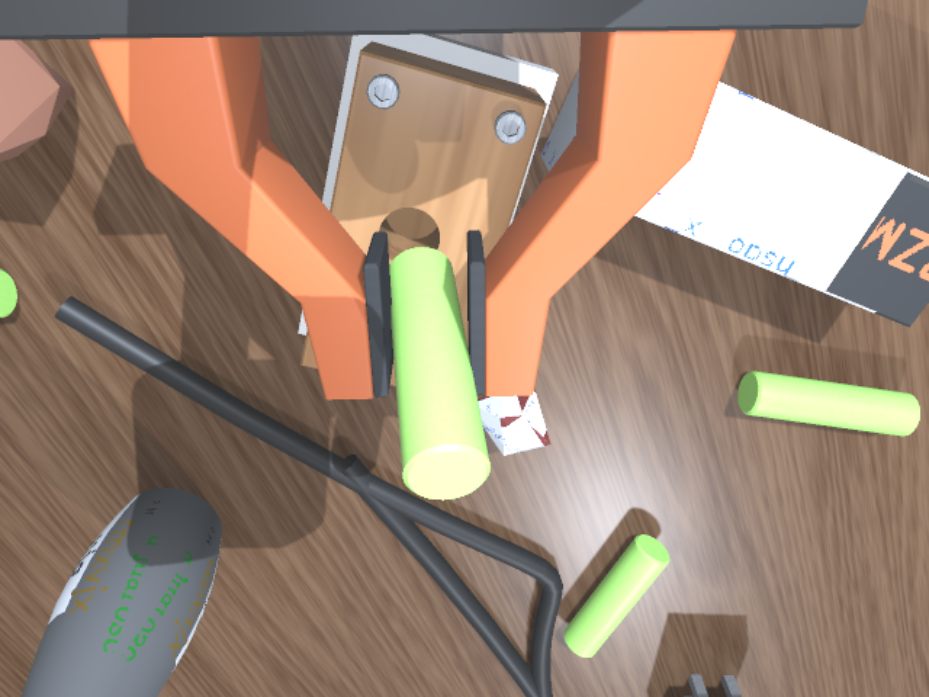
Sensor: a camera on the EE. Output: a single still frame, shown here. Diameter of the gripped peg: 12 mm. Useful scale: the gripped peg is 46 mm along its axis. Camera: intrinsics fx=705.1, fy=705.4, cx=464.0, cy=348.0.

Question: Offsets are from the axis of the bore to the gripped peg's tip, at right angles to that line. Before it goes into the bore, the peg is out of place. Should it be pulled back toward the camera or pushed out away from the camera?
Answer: Pulled back

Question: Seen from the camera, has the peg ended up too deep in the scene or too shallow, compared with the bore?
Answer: Too deep

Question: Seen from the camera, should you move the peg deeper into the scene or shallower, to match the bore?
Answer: Shallower

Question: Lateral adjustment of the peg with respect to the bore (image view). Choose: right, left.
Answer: Left

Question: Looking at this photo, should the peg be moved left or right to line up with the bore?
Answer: It should be moved left.

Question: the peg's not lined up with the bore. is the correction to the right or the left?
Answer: to the left

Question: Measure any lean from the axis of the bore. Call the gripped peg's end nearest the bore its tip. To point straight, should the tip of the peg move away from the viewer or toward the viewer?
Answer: away

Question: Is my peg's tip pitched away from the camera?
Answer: No.

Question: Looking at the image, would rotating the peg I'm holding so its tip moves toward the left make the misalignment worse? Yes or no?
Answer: Yes

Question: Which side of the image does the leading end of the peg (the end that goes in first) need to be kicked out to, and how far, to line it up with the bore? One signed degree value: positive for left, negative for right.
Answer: -8°

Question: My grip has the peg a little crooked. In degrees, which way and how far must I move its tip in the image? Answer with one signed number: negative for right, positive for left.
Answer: -8°
